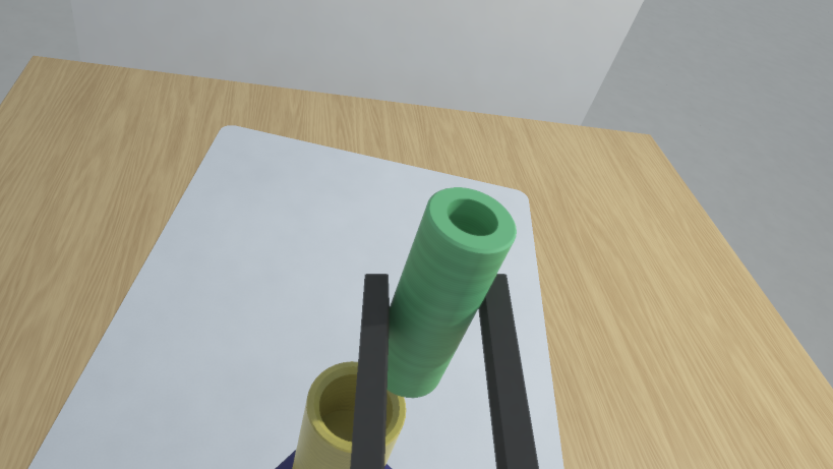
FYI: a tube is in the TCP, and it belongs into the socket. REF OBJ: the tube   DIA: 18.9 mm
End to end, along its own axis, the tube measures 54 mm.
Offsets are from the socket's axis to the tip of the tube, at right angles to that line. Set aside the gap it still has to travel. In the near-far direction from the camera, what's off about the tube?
It's too far from the camera.
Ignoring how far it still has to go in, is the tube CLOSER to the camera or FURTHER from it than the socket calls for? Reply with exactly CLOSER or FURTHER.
FURTHER
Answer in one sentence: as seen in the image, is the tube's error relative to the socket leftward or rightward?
Its error is rightward.
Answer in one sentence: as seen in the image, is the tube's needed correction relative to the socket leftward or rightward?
Its needed correction is leftward.
